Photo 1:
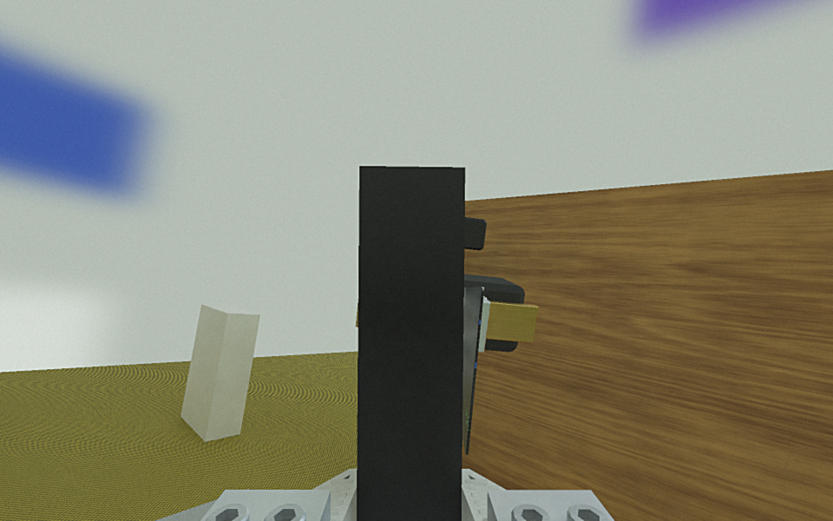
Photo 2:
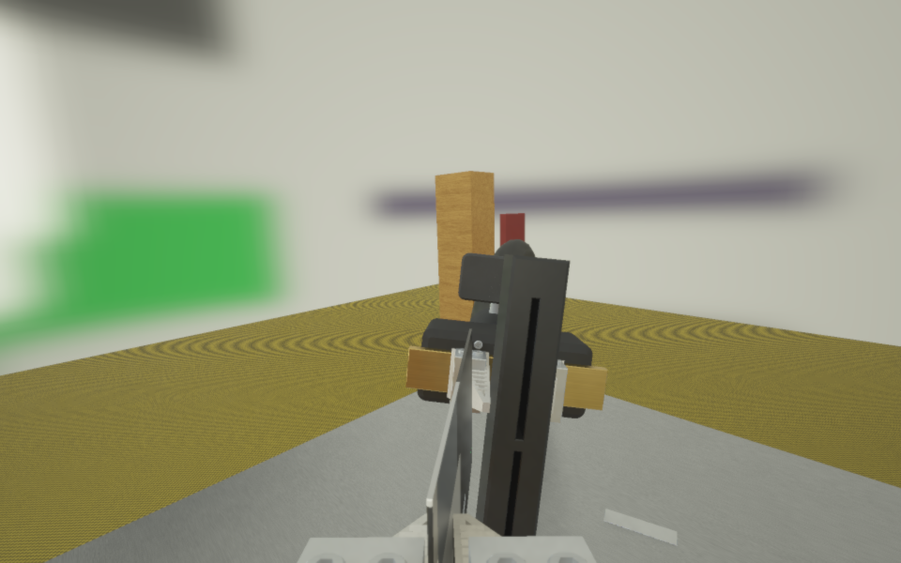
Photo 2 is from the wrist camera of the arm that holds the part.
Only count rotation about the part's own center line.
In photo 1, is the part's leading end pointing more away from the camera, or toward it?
toward

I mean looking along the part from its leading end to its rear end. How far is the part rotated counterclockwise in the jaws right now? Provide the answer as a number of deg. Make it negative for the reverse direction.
-1

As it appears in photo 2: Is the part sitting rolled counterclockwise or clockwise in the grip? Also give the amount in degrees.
1 deg counterclockwise

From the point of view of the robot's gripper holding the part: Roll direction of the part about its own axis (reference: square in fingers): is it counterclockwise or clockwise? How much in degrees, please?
1 deg counterclockwise
